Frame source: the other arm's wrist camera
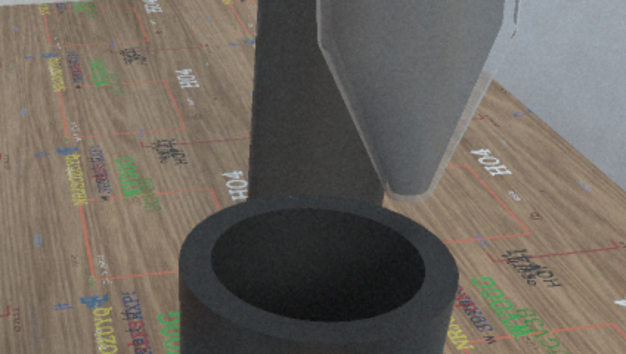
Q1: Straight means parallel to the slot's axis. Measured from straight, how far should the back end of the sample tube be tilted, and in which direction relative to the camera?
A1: 3°, toward the camera
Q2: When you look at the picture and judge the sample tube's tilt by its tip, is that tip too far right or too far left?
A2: The tip is too far right.
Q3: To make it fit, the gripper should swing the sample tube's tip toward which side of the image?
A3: Left
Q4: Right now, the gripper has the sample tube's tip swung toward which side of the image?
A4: Right
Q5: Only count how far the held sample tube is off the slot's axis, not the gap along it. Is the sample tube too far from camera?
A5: Yes
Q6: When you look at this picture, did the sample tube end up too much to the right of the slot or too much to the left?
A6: right
